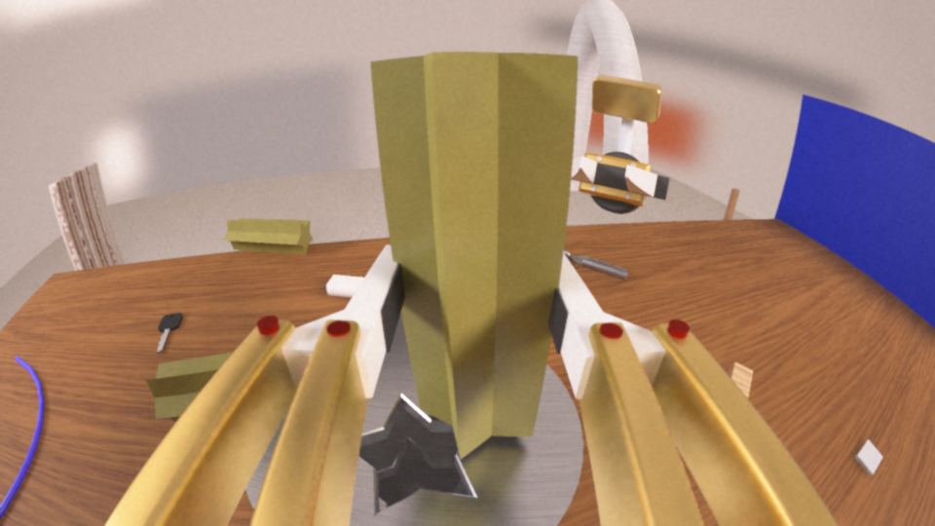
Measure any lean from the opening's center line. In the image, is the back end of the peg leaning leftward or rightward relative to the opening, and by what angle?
Leftward, 4°
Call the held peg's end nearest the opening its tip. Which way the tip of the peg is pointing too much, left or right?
It points too much to the right.
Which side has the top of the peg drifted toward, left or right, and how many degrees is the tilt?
Left, 4°
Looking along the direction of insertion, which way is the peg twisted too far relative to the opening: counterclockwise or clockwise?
counterclockwise
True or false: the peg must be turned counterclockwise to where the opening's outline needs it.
False
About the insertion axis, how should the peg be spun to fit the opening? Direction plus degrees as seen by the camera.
CW 2°
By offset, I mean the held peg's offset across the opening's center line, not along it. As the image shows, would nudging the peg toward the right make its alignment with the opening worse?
Yes
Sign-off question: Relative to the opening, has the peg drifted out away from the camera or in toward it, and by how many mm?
Out away from the camera, 16 mm
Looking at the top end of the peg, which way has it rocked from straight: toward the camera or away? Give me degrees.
Toward the camera, 2°
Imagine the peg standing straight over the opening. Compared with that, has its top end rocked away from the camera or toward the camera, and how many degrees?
Toward the camera, 2 degrees.
